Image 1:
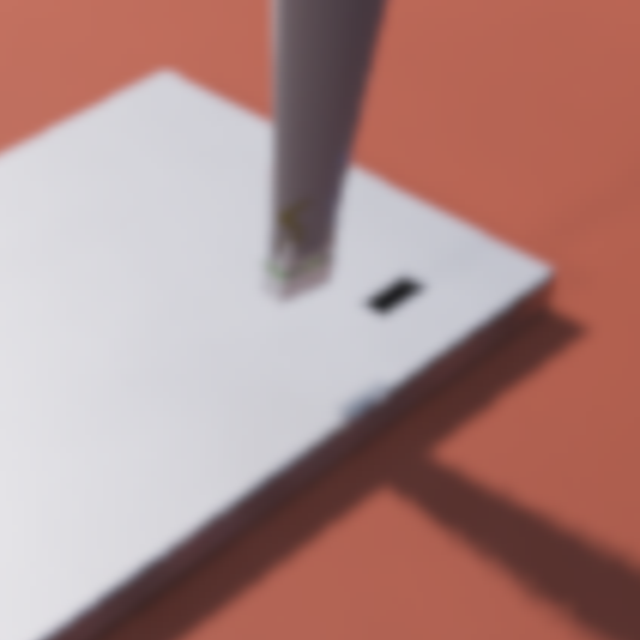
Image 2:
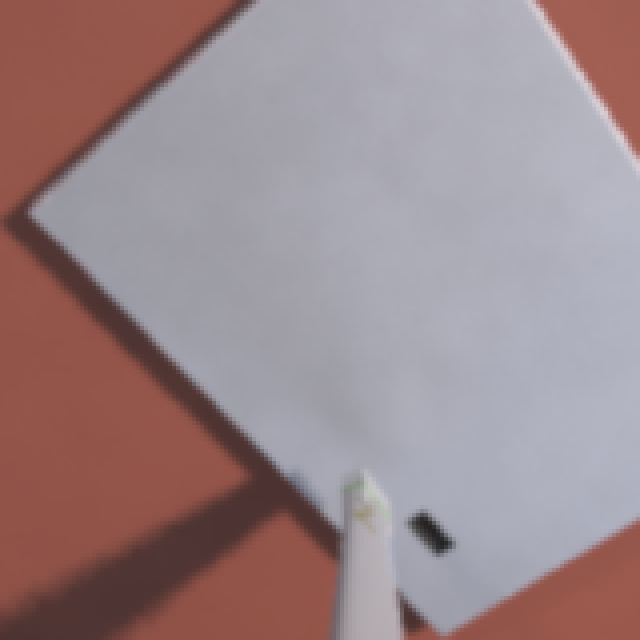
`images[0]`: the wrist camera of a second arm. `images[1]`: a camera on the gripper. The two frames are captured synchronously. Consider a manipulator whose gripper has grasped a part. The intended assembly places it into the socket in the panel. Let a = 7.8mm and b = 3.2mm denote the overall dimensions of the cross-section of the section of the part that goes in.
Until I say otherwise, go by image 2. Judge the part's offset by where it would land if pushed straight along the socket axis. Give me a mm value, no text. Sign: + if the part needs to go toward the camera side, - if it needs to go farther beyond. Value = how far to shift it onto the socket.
-15
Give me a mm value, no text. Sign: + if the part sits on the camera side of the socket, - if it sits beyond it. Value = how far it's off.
15
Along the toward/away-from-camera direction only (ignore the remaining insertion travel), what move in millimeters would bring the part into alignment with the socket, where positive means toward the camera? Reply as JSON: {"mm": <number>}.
{"mm": -15}
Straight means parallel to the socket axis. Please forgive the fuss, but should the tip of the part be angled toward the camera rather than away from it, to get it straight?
No
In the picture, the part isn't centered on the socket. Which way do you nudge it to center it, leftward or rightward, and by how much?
Rightward, 9 mm
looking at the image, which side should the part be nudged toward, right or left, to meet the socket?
right
